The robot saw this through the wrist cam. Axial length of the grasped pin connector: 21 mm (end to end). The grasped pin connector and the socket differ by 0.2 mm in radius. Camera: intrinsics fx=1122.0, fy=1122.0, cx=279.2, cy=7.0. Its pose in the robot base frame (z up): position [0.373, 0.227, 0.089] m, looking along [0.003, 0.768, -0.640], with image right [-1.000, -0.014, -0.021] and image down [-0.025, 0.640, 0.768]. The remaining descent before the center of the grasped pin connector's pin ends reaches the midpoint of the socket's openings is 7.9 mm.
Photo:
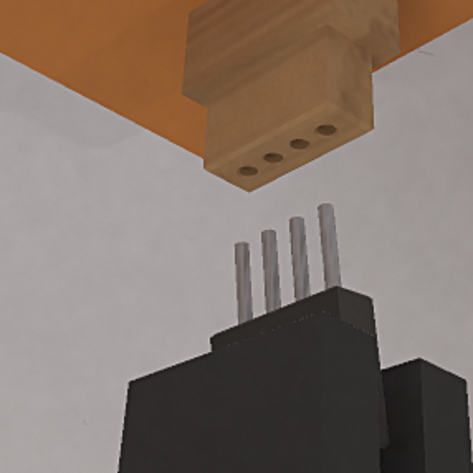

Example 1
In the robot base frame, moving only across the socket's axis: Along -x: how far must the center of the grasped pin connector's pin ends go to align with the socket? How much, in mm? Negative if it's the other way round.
0.2

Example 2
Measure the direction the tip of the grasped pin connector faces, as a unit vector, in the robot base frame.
[0.09, -0.09, -0.99]

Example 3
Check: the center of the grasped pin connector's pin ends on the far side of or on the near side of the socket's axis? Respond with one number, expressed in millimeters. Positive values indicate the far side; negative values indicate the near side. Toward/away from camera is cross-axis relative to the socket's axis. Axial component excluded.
-0.1

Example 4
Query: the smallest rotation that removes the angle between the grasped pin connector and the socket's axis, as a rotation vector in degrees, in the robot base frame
[5, 5, 0]

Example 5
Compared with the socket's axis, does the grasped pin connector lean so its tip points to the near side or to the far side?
Near side

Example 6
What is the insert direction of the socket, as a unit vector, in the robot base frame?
[0.00, 0.00, -1.00]
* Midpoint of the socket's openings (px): (286,152)
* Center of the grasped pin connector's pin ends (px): (282,226)
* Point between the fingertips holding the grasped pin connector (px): (295,380)
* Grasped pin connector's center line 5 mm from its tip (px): (286,279)
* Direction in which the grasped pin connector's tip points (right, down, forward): [-0.07, -0.82, 0.57]
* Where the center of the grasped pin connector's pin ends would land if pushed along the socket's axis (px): (284,152)
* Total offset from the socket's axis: 0.2 mm
